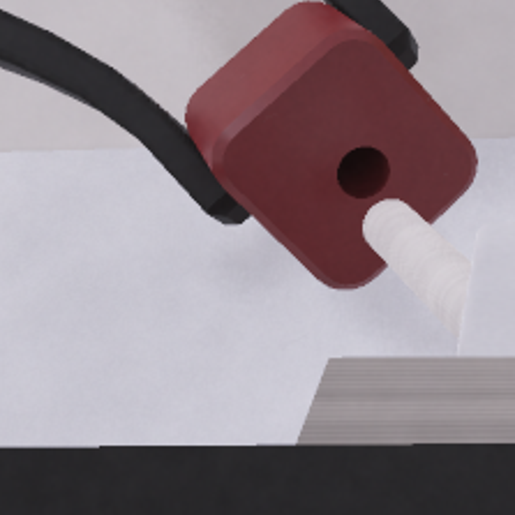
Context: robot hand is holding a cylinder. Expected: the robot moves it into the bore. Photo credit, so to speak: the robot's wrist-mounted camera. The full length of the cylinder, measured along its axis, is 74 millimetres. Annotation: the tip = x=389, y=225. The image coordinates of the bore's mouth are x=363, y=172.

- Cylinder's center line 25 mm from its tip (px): x=449, y=284
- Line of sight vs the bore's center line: 21.6°
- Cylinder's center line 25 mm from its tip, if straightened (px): x=448, y=289
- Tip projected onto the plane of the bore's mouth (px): x=364, y=198
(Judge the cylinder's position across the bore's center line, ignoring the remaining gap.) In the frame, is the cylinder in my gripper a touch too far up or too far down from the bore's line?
down
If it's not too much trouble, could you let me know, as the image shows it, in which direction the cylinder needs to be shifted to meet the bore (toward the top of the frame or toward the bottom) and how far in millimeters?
Toward the top of the frame, 4 mm
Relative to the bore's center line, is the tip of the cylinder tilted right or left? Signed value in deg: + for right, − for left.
-0.4
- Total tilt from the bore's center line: 1.4°
